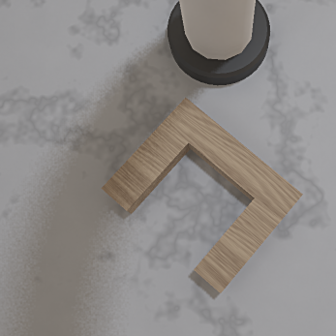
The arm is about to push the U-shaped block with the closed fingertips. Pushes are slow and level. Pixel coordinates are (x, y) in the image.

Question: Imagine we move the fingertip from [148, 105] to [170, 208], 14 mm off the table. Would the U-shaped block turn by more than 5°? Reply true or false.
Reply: true
